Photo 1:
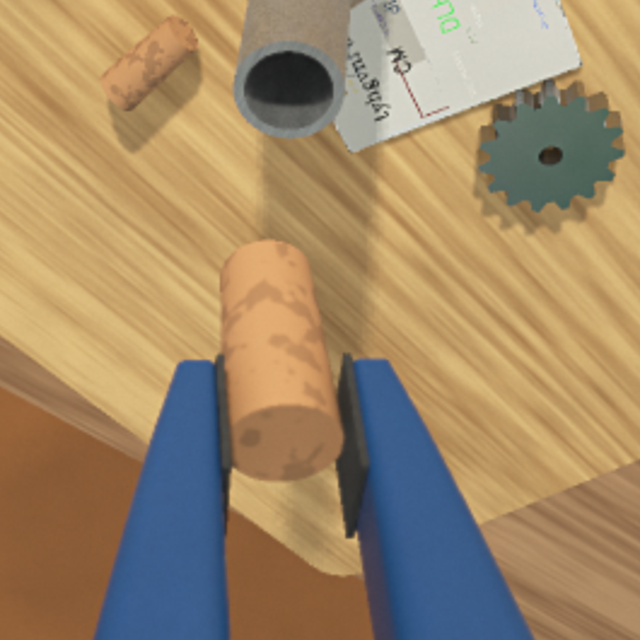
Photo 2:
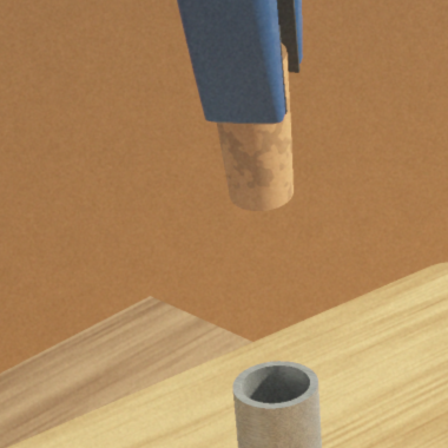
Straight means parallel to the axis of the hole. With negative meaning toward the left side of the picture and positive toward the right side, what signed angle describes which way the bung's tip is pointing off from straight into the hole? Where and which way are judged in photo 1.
-9°
